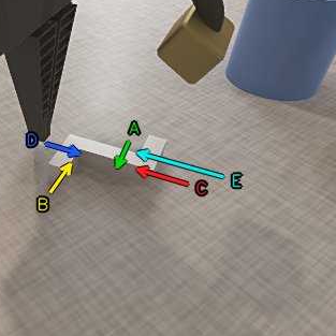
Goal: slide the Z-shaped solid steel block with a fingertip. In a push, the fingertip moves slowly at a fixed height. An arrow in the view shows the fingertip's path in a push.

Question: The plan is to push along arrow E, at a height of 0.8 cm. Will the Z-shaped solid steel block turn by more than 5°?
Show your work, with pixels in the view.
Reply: The push goes from (222, 176) to (138, 153).
In the view, it goes mostly left.
The center of mass is at (108, 159).
The push's line passes above the center of mass.
Pushing left, above the center of mass, turns it counterclockwise.
Answer: Yes
